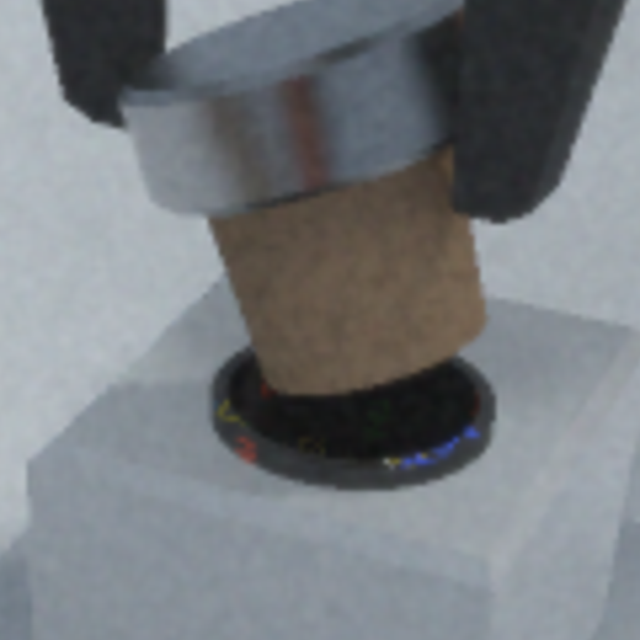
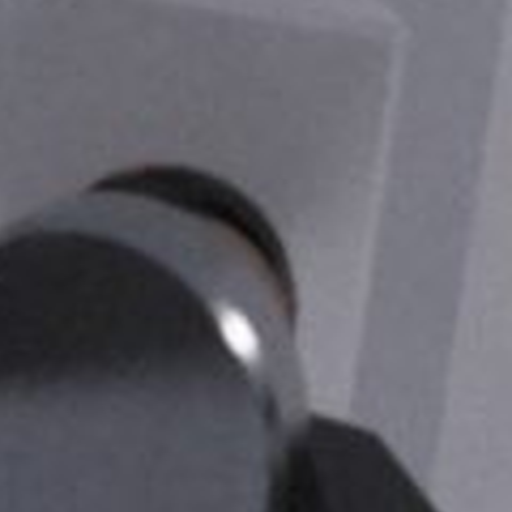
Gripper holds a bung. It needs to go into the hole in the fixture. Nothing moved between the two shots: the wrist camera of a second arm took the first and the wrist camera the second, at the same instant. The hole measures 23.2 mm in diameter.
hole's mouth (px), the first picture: (353, 394)
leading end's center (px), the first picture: (374, 347)
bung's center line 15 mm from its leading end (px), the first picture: (332, 188)
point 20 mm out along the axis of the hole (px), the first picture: (370, 190)
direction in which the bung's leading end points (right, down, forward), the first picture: [0.30, 0.86, 0.42]
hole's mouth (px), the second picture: (164, 305)
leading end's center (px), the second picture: (184, 324)
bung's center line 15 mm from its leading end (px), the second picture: (134, 375)
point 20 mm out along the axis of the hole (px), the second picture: (178, 401)
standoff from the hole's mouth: 5 mm
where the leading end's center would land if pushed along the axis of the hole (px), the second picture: (180, 303)
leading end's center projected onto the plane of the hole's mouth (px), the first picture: (370, 395)
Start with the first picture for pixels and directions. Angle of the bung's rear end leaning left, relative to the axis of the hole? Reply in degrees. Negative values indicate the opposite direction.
19
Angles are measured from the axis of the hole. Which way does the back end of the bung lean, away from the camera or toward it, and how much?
Away from the camera, 9 degrees.
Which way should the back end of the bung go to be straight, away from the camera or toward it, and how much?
Toward the camera, 9 degrees.
